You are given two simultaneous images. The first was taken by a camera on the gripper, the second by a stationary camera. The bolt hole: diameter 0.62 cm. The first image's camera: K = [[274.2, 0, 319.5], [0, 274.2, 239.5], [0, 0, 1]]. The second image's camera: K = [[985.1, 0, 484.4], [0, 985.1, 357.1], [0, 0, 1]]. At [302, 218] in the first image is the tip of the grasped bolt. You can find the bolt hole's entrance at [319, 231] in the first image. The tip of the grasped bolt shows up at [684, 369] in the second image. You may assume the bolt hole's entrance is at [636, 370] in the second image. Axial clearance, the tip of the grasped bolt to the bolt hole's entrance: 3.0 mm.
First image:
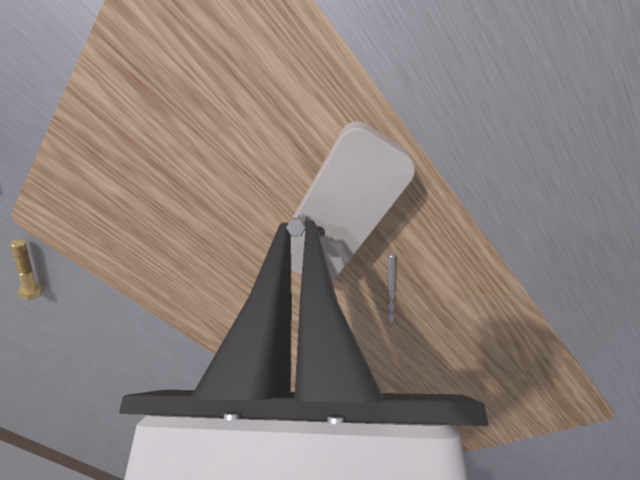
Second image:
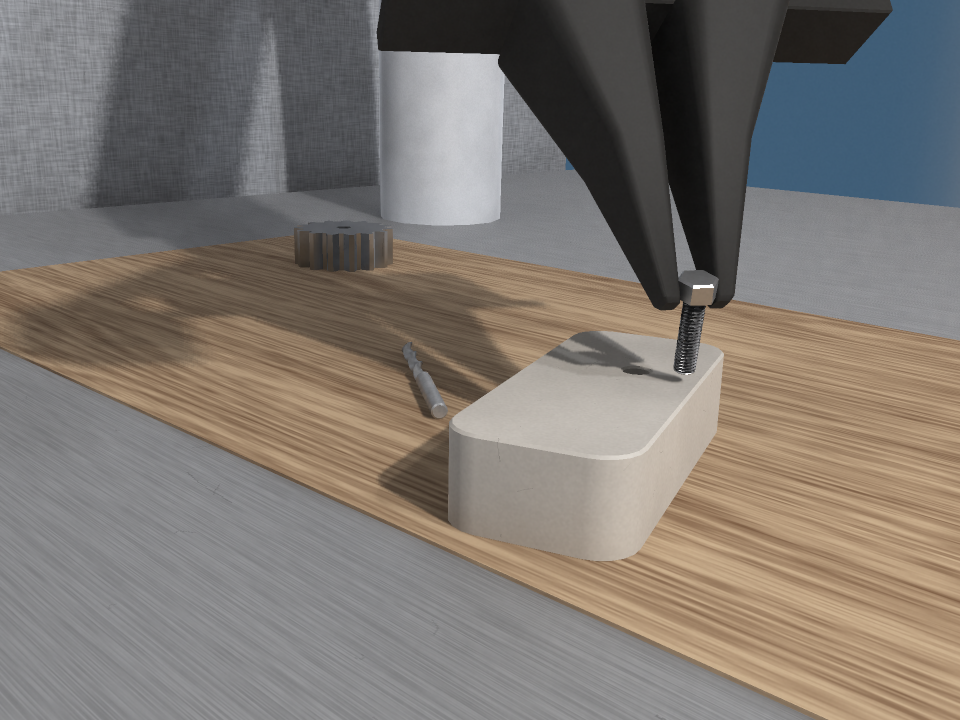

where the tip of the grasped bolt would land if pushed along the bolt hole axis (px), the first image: [303, 215]
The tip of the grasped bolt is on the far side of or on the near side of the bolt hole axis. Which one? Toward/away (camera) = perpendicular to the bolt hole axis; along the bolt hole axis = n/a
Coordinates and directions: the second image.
near side
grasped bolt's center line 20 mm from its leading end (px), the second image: [696, 289]
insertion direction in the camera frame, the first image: [0.10, -0.52, 0.85]
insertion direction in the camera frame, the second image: [-0.02, 0.96, 0.27]
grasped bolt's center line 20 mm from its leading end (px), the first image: [296, 226]
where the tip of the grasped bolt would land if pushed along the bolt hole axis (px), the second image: [683, 382]
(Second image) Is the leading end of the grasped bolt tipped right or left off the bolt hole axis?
left
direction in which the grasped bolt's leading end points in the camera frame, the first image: [0.08, -0.27, 0.96]
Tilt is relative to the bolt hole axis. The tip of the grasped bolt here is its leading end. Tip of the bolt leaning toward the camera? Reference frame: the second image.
No
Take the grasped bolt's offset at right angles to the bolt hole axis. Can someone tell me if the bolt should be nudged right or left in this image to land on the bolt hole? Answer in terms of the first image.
It should be nudged right.
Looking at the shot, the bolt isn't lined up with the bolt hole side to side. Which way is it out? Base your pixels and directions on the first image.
Left
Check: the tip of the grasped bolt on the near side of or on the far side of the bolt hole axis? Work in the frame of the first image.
near side
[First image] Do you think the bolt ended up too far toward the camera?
Yes
